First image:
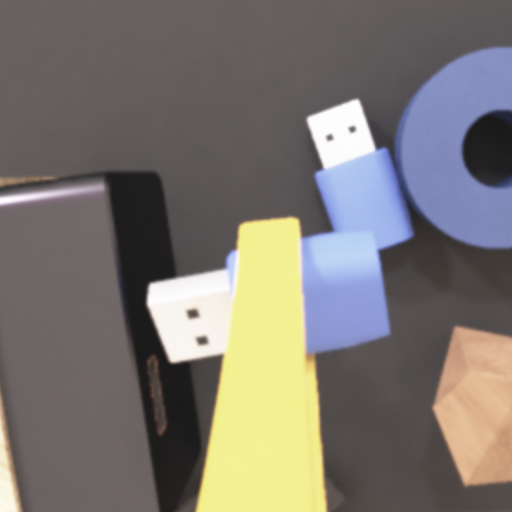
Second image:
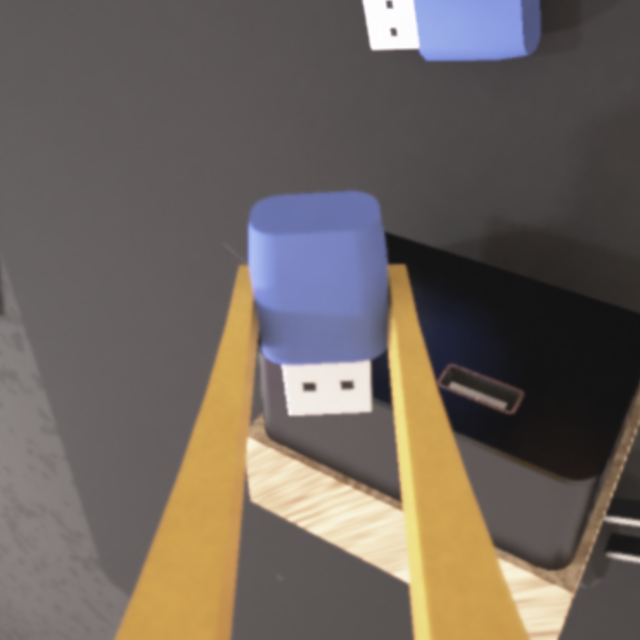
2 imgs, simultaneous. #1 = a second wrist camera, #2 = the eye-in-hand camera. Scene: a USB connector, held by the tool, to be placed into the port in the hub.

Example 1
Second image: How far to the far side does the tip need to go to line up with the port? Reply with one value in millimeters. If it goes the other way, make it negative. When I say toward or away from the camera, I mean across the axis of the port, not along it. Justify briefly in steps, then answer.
The second image: tip at (330, 403), port at (480, 388)
The first image: tip at (160, 324), port at (157, 394)
Let g be the gap along the axis, d the offset away from the second image's camera, and s the offset to the right in the second image
s ≈ -22.6 mm
In the second image it looks -5.9 mm out along the axis: 0.7 g + 0.71 d + 0.09 s = -5.9
In the first image it looks 1.4 mm out along the axis: 0.97 g + 0.19 d + 0.15 s = 1.4
Solving: g = 7.4 mm, d = -12.8 mm
So: 12.8
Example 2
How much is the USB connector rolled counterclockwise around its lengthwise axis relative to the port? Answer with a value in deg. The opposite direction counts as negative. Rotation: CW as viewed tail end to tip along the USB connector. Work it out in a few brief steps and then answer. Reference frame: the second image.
Across its tip, its midline runs from (289, 405) to (371, 401)
Matched to the port, that would run from (296, 390) to (366, 417)
So it's rolled about 32° counterclockwise
So: 32
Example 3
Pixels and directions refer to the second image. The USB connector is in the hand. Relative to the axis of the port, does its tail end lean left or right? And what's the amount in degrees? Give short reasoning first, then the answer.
Tip at (330, 403)
30 mm back along its center line: (315, 229)
If it were straight, that would be at (327, 234)
The difference has a component of 12.2 px left
At about 8.13 px/mm, that's 12.2 / 8.13 = 1.5 mm
Its tail end leans asin(1.5 / 30) = 3° that way, so its tip points right
So: 3° left
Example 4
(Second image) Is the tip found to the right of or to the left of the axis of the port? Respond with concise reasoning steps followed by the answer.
Tip at (330, 403), port at (480, 388)
Gap along the axis ≈ 7.3 mm
Pushed straight in, it lands at (331, 436)
Its miss has a component of 144.8 px left
Scale that way ≈ 6.41 px/mm
Offset = 144.8 / 6.41 = 22.6 mm
So: left
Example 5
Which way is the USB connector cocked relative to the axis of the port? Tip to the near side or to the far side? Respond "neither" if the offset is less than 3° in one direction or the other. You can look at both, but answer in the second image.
neither
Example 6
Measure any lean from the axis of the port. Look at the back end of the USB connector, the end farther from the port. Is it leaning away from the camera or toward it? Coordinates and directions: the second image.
Away
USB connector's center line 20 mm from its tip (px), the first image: (294, 299)
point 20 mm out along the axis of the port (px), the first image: (270, 381)
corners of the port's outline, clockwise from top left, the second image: (451, 365), (521, 392), (511, 412), (438, 383)
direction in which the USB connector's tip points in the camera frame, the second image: [0.06, 0.80, 0.60]
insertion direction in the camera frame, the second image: [0.01, 0.77, 0.63]
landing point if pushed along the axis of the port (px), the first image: (111, 330)
